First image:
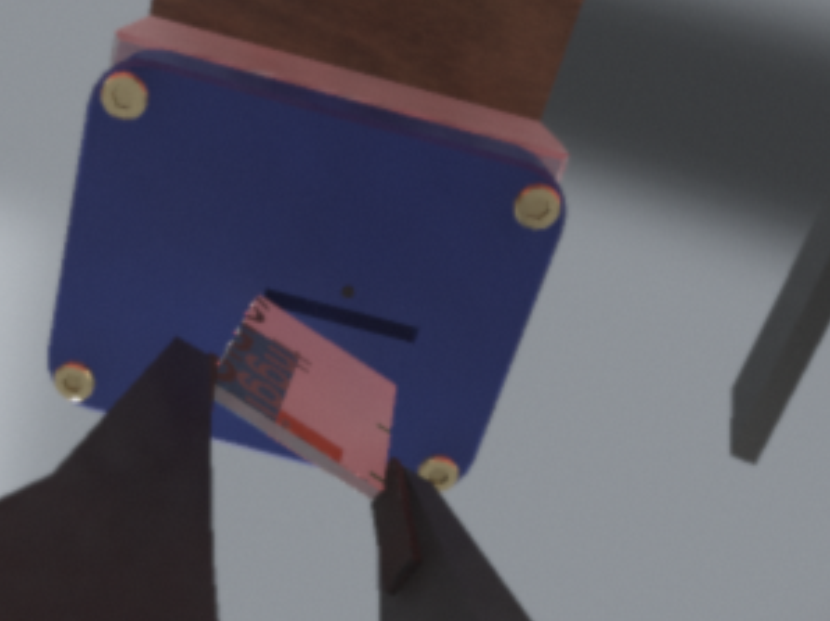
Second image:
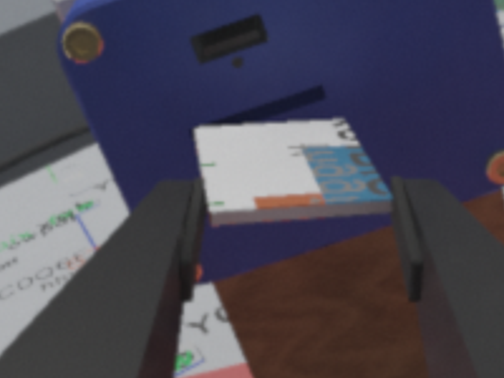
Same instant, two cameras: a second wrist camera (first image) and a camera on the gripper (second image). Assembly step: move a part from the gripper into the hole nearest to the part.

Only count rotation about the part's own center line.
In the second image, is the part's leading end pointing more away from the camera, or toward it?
Away

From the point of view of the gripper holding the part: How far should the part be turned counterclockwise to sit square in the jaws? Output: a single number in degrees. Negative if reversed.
0
